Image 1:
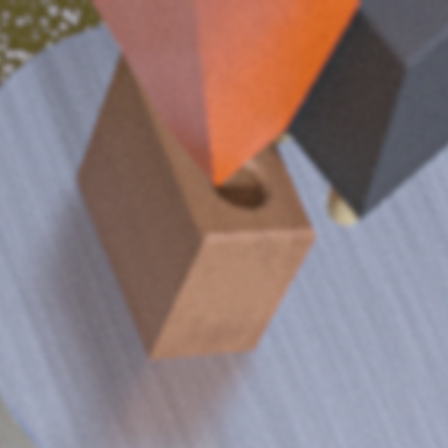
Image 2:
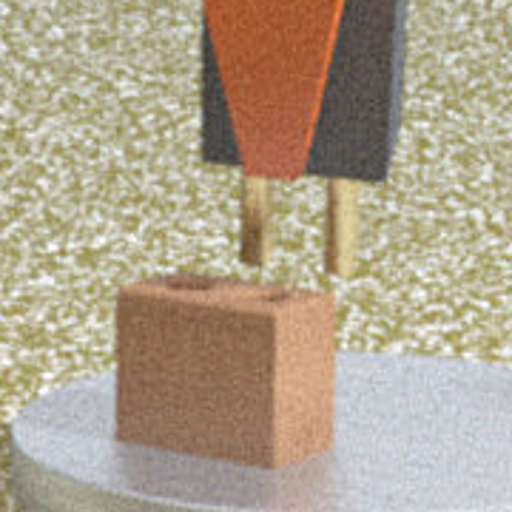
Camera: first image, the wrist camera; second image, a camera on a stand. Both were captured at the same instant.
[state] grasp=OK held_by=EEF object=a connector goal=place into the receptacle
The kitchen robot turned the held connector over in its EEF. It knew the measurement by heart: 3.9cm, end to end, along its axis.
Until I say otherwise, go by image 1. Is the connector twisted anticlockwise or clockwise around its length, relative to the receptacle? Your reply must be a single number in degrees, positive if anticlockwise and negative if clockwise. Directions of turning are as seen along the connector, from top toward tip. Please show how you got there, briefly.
Across its tip, its midline runs from [264, 107] to [356, 220]
Matched to the receptacle, that would run from [290, 94] to [331, 233]
So it's rolled about 24° anticlockwise
So: 24

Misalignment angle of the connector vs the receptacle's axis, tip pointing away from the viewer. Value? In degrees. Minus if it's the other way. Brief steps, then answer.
If it were straight, the connector would be seen about 49° from end-on
It's seen about 22° from end-on
Its top leans 49 - 22 = 27° toward the viewer, so its tip points away from the viewer
So: 27
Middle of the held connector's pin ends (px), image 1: [310, 164]
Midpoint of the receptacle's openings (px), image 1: [221, 138]
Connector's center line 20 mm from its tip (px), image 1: [336, 48]
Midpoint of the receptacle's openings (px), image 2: [225, 290]
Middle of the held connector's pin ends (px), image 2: [297, 261]
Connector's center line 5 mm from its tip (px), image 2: [298, 220]
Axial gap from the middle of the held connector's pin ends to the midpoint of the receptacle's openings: 2.4 mm
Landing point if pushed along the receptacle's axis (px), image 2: [296, 286]
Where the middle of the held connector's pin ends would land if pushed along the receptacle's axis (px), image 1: [300, 185]
